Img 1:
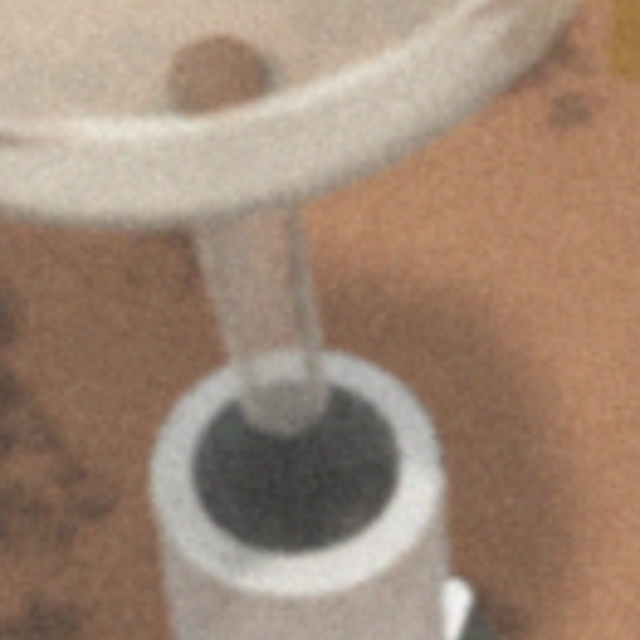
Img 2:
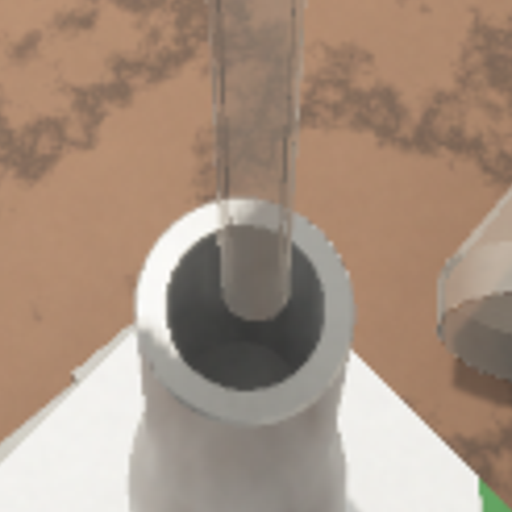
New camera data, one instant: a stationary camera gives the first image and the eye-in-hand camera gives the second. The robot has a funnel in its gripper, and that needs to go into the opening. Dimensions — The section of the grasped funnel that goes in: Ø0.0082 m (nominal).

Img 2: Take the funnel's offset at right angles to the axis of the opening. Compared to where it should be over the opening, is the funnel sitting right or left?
right

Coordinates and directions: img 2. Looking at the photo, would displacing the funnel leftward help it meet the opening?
Yes

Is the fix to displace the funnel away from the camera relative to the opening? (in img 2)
Yes

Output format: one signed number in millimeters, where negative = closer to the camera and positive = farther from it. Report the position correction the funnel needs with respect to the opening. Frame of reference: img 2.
1.2

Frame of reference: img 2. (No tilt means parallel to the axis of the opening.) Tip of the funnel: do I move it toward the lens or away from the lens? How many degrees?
Away from the lens, 10°

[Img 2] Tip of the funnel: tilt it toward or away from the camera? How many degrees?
Away, 10°

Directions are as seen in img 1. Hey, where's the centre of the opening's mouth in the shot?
[296, 465]

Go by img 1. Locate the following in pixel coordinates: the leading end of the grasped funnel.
[285, 395]

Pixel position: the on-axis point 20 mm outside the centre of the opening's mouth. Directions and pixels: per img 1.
[282, 313]

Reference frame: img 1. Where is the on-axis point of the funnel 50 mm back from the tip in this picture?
[214, 67]

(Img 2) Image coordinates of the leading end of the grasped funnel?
[255, 288]

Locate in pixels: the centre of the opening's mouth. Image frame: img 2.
[244, 304]

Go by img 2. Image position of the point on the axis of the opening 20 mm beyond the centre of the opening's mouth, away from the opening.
[248, 220]

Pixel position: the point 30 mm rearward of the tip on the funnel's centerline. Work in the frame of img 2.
[255, 89]

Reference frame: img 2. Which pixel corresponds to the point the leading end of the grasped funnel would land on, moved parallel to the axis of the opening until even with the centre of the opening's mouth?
[253, 317]

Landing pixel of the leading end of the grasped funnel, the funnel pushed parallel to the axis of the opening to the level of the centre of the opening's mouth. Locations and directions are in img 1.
[290, 449]
